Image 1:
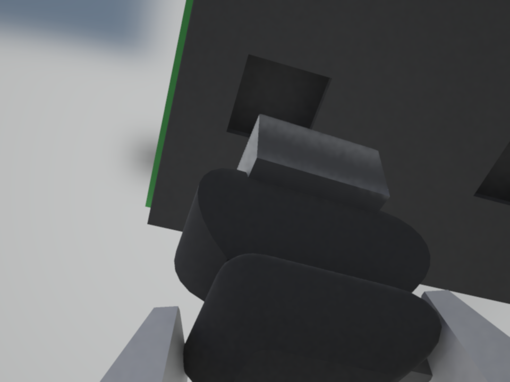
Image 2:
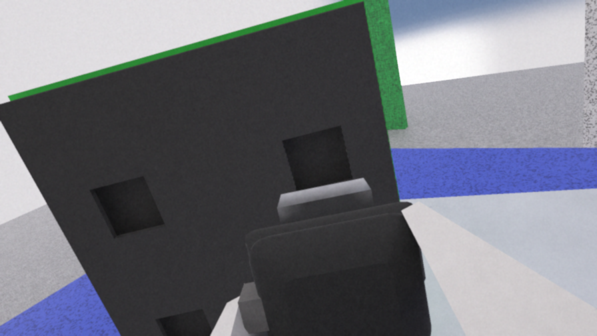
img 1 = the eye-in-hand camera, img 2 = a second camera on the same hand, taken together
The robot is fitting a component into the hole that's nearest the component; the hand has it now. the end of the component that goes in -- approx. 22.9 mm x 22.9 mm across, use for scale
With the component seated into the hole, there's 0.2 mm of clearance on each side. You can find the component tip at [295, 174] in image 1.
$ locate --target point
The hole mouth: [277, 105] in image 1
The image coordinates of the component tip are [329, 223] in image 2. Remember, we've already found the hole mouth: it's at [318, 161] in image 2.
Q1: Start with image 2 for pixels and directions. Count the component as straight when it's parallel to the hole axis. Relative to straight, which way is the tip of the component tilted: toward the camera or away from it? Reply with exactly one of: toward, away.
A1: away

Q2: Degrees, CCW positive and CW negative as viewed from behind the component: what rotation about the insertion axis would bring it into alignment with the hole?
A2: 2°

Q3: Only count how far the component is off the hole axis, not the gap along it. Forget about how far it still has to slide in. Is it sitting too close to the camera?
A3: No

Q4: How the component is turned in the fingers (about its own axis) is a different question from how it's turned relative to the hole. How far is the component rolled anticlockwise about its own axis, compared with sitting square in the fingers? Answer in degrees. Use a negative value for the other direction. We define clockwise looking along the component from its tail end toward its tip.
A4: -20

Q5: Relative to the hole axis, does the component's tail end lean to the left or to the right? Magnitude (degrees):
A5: 0 degrees

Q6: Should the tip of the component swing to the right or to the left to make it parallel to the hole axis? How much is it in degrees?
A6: 0 degrees
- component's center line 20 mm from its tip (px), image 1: [298, 253]
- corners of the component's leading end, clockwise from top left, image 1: [261, 114], [372, 148], [323, 224], [226, 198]
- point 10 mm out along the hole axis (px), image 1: [279, 121]
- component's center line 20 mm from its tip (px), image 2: [334, 254]
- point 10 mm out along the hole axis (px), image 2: [320, 169]
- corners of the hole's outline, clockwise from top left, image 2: [281, 140], [341, 125], [353, 180], [297, 194]
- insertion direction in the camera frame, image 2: [-0.01, -0.34, 0.94]
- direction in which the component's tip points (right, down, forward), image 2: [0.03, -0.19, 0.98]
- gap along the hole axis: 43 mm
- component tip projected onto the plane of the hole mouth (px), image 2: [319, 170]
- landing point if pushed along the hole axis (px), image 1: [283, 92]
